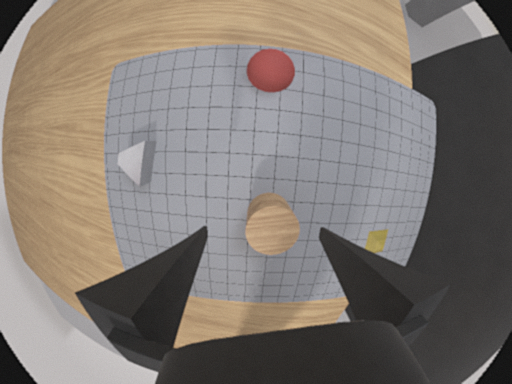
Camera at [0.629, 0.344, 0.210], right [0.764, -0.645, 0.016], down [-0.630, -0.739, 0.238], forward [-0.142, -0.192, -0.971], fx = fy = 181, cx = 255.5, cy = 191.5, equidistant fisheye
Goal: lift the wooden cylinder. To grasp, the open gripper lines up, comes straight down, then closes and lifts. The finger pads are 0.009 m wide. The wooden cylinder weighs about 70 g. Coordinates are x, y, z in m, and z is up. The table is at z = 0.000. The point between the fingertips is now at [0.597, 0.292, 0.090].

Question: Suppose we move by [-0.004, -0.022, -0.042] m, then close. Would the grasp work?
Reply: Yes.

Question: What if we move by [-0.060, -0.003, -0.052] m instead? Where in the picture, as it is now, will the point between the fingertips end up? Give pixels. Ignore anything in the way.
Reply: [221, 245]

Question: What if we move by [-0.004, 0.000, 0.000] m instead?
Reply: [260, 236]
